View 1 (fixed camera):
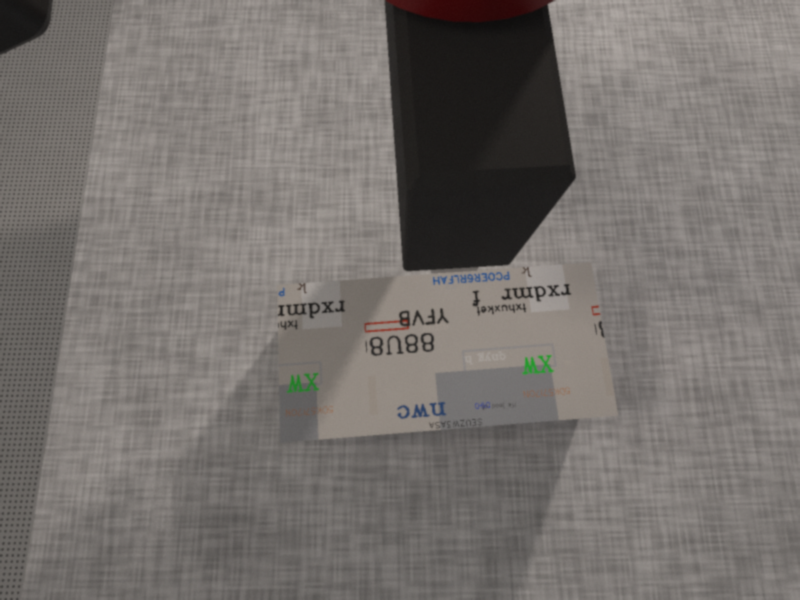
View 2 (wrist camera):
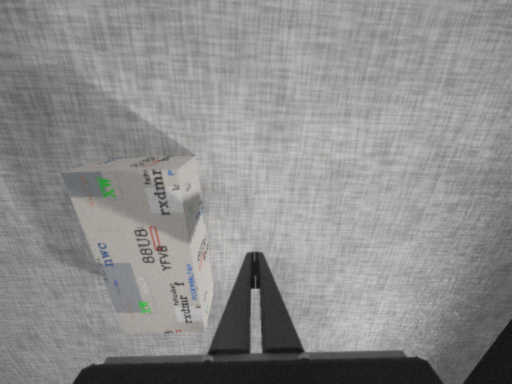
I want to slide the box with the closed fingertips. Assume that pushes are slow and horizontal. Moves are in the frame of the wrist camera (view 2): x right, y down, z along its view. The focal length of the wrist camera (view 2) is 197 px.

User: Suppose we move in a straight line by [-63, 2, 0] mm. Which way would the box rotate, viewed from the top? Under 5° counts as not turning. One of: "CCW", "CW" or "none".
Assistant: none

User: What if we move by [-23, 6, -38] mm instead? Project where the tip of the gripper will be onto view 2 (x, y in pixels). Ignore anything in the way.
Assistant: [209, 289]

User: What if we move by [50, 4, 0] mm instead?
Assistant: [325, 261]

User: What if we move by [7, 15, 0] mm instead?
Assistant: [265, 277]

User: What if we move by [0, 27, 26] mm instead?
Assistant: [254, 277]
